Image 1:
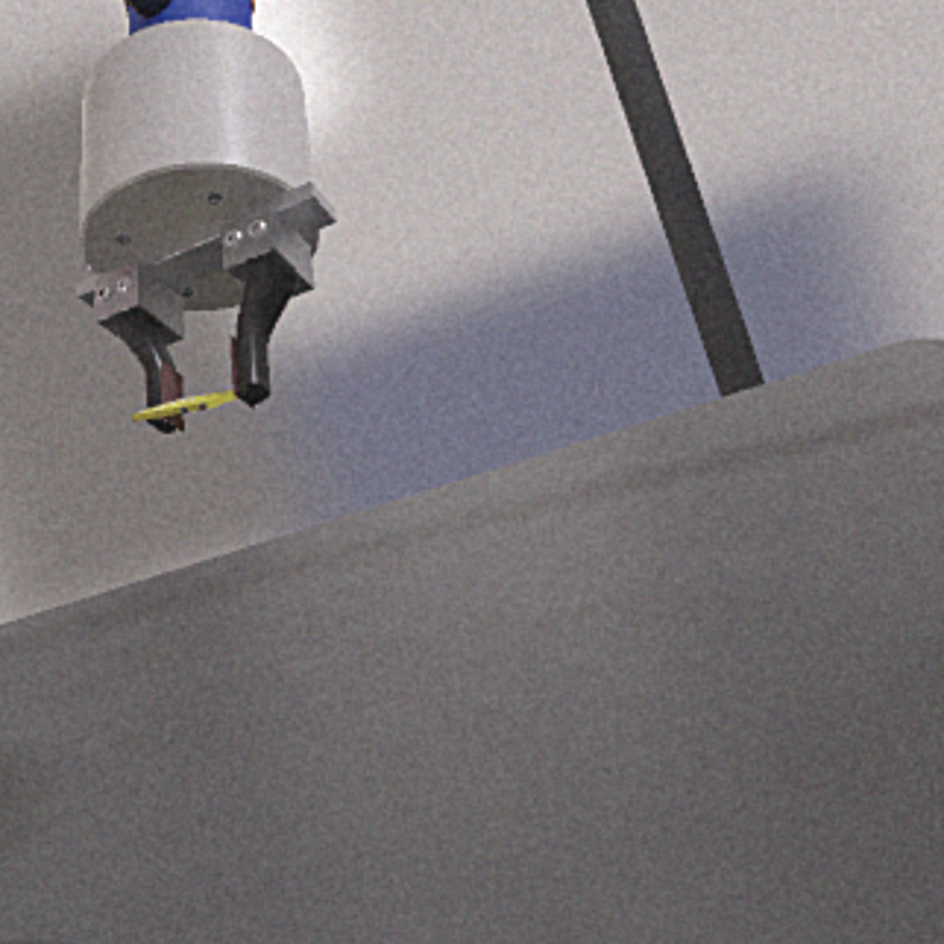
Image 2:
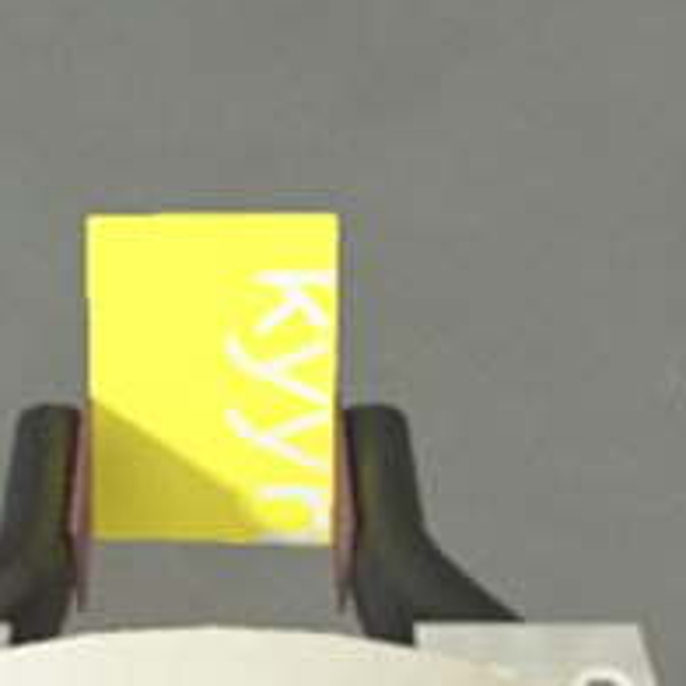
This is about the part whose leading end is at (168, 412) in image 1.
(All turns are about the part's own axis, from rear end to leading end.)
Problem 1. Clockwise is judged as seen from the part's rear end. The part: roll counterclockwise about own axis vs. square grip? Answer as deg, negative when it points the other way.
+8
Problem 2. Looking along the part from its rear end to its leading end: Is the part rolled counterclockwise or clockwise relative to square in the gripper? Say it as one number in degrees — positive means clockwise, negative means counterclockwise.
-8
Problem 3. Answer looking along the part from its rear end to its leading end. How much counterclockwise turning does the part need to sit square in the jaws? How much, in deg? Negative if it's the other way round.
-8
